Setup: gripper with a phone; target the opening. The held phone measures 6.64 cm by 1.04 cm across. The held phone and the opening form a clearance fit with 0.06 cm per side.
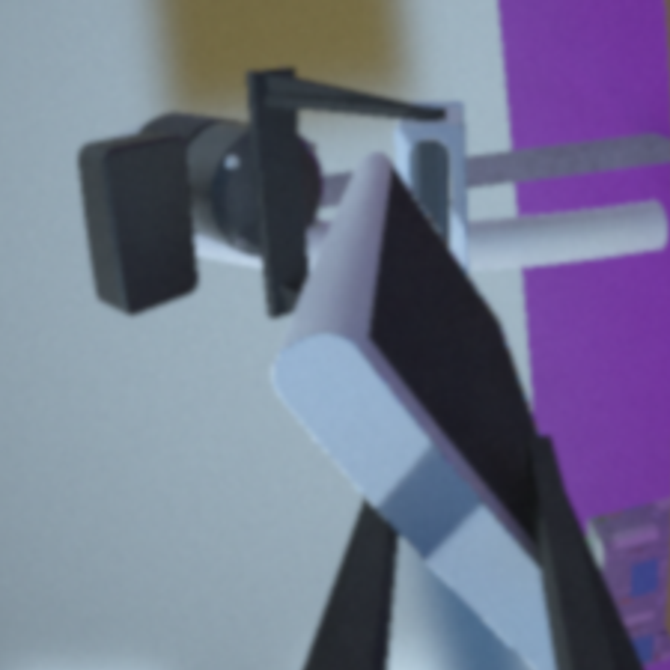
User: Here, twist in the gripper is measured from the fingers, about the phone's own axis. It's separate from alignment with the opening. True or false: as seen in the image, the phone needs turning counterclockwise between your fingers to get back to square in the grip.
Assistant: False
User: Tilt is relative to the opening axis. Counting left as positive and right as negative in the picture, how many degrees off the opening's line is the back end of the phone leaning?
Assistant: -3°
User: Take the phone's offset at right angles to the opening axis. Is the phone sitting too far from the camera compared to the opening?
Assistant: No
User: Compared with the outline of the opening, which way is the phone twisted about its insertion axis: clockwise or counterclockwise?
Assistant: It's twisted counterclockwise.
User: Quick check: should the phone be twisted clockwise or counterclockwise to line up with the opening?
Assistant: clockwise
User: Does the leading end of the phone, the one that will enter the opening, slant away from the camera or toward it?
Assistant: away
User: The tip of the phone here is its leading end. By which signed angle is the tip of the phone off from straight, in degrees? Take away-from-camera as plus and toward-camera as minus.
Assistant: +2°
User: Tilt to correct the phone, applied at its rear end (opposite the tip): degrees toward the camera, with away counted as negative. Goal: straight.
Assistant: -2°
